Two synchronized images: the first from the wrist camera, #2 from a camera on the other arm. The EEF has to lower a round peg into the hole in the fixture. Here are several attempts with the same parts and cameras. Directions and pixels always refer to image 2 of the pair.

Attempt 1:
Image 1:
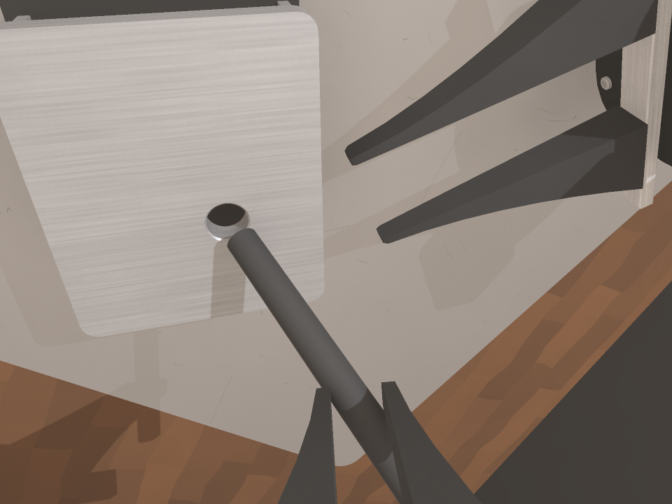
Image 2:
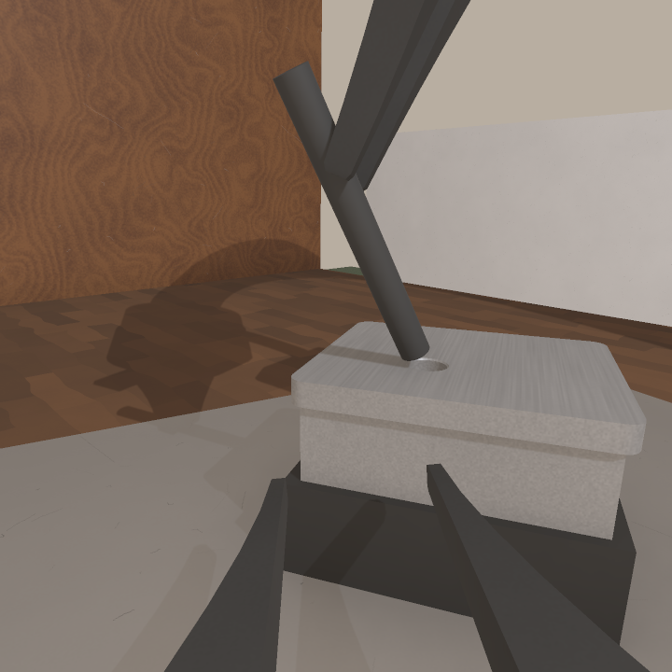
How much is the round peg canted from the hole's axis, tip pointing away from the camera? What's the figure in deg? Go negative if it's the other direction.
+19

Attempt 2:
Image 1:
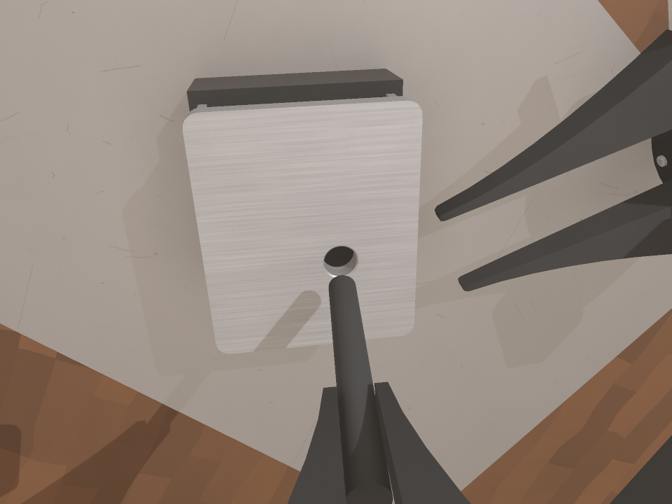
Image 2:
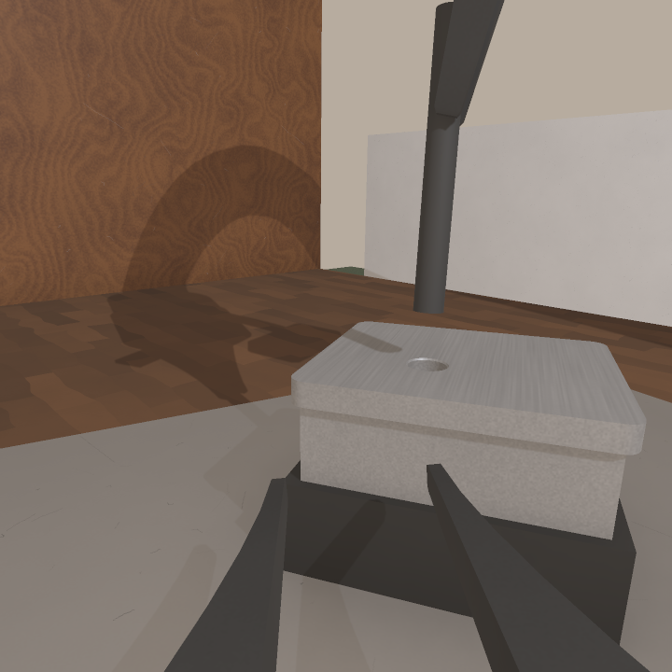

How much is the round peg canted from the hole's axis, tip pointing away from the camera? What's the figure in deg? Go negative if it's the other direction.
-4

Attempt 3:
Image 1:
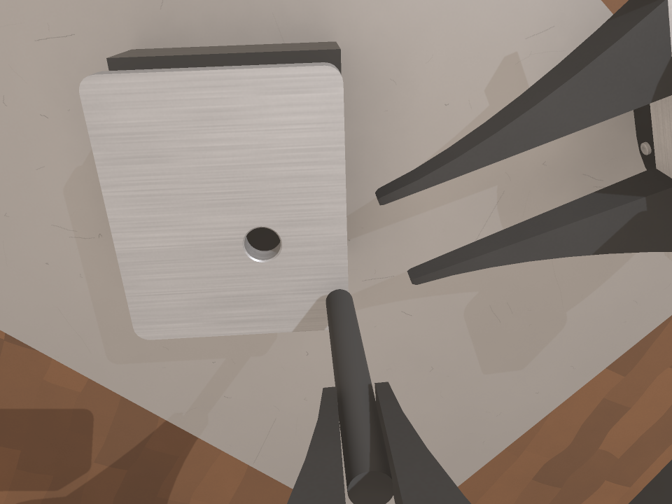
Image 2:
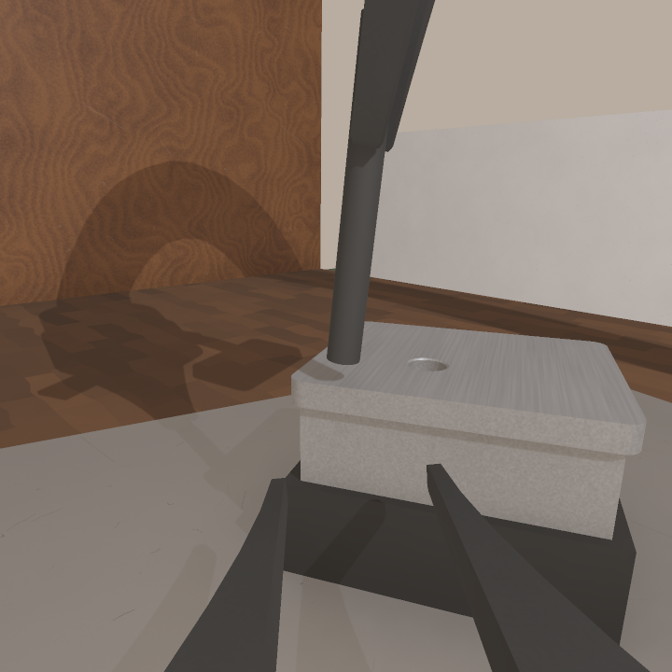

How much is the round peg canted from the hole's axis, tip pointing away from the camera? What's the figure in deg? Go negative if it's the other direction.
+2
